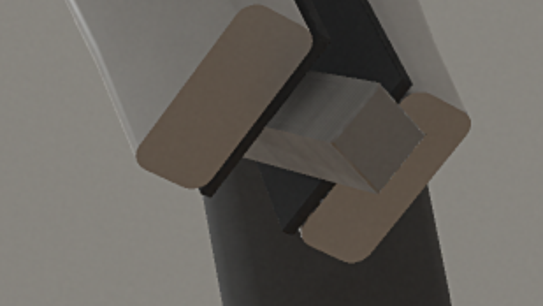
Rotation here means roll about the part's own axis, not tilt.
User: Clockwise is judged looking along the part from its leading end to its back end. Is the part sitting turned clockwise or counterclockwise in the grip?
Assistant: clockwise
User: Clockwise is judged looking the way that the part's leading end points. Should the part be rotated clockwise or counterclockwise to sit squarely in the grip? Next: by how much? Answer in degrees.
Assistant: 19° clockwise
